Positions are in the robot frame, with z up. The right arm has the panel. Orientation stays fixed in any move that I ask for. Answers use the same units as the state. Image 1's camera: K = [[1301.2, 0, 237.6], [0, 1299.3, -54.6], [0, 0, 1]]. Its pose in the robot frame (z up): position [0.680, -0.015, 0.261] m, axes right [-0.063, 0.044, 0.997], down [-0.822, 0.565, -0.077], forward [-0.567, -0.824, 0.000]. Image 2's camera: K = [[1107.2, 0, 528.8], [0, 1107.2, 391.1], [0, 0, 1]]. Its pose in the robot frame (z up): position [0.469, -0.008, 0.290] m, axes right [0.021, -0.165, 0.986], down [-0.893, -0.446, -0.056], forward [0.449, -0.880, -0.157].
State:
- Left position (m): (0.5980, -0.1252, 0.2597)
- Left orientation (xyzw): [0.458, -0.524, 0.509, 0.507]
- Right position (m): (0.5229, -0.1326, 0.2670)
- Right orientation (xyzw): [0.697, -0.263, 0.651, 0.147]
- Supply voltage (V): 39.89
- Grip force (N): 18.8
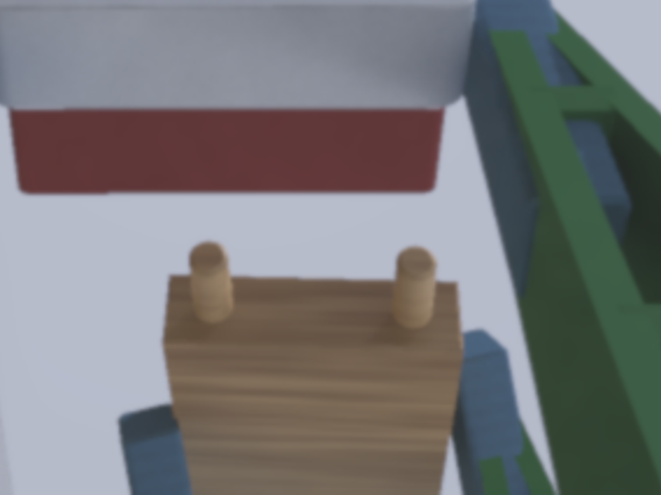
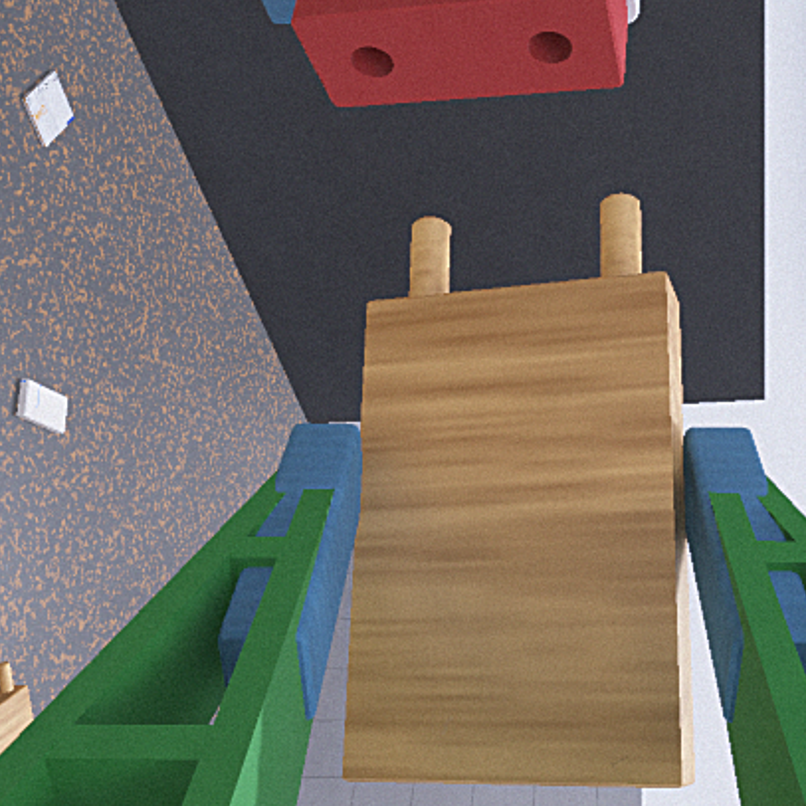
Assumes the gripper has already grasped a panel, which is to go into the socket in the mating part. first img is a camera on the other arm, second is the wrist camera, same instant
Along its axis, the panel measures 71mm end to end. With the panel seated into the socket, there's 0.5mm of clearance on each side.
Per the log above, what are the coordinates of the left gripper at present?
(0.5980, -0.1252, 0.2597)
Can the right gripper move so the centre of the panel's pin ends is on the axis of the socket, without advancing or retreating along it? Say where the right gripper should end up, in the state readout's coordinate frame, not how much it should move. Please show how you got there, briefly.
Now at (0.5229, -0.1326, 0.2670)
Move by (0.0007, 0.0039, -0.0107)
x: 0.5229 + 0.0007 = 0.5236
y: -0.1326 + 0.0039 = -0.1287
z: 0.2670 - 0.0107 = 0.2563
Answer: (0.5236, -0.1287, 0.2563)
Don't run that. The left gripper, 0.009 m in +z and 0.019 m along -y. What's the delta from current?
(0.0000, -0.0190, 0.0090)
